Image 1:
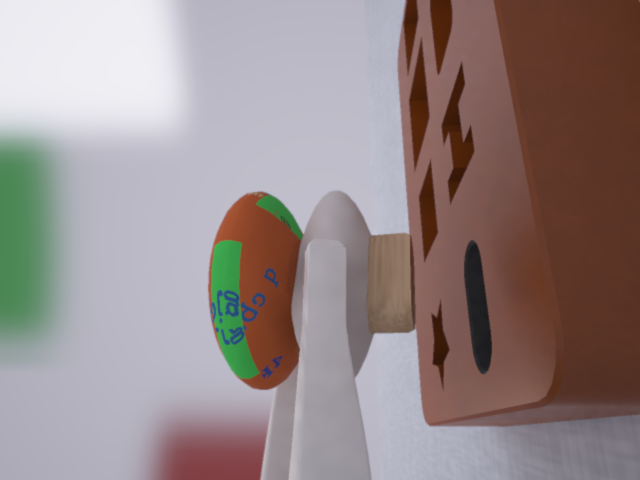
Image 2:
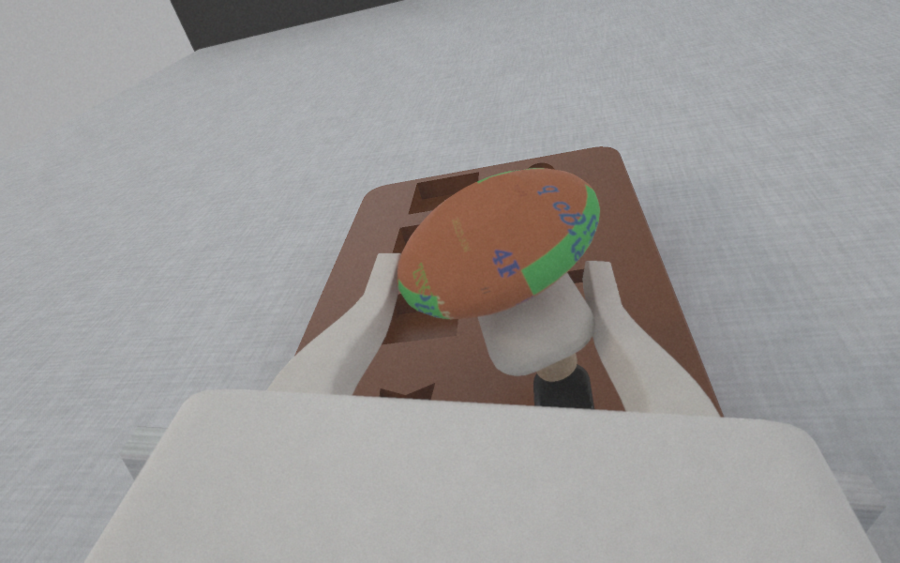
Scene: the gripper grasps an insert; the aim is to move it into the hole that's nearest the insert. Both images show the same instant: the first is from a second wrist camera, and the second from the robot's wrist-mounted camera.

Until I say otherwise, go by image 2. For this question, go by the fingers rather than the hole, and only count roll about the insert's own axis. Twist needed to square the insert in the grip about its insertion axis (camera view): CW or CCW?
CW

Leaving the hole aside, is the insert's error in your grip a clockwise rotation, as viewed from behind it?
No

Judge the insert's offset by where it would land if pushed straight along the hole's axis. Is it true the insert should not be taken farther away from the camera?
Yes

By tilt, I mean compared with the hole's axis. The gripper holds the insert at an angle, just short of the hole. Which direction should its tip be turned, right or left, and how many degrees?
Left, 13.1 degrees

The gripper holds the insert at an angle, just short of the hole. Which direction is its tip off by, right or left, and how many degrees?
Right, 13.1 degrees

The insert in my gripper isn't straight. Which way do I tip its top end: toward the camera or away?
Toward the camera.

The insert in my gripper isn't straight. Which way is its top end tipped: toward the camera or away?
Away from the camera.

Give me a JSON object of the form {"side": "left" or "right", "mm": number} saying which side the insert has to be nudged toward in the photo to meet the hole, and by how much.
{"side": "right", "mm": 1.2}

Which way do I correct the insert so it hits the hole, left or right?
right

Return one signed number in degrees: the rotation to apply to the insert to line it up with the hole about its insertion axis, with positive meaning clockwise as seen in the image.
13.6
